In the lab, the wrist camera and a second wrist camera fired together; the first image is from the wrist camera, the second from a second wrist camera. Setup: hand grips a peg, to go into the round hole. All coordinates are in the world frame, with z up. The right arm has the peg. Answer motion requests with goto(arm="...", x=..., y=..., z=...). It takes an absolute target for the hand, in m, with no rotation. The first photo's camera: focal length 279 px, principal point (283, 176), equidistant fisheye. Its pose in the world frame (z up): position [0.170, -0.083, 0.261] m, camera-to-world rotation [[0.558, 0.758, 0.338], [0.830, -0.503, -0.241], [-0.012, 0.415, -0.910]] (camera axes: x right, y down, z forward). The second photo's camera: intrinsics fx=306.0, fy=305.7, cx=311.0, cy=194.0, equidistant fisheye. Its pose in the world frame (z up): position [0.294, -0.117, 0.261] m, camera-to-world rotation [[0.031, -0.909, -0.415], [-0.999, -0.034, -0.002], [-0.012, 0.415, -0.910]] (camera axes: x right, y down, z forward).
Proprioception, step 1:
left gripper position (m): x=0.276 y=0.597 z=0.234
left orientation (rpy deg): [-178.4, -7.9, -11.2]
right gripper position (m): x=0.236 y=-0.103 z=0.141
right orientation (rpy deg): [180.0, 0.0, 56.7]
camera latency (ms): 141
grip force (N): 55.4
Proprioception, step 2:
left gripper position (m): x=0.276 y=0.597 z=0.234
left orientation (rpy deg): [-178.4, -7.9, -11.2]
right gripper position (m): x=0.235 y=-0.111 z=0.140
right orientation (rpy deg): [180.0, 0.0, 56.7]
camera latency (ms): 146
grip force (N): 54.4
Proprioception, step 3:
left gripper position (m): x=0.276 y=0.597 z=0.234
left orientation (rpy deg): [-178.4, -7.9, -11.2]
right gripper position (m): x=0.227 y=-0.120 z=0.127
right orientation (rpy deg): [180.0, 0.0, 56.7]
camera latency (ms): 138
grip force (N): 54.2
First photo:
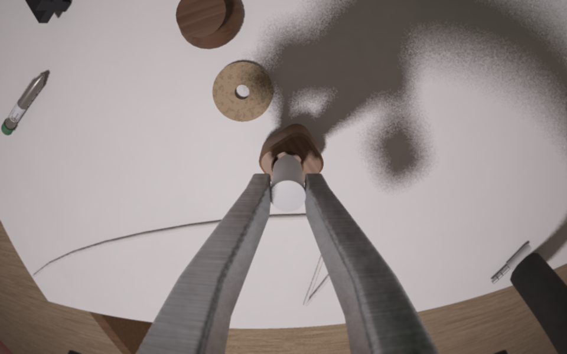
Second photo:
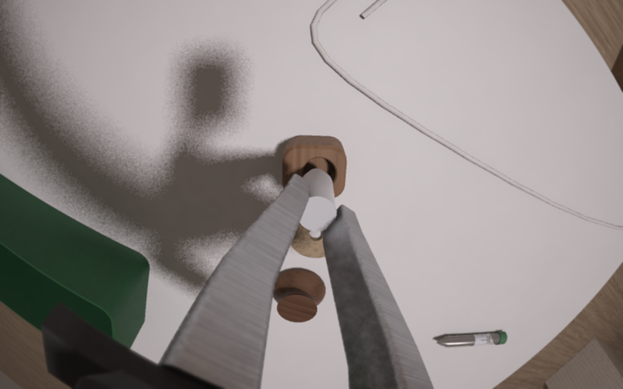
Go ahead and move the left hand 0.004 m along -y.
goto(arm="left", x=0.276, y=0.593, z=0.234)
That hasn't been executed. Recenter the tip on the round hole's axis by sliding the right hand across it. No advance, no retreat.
goto(arm="right", x=0.229, y=-0.122, z=0.127)
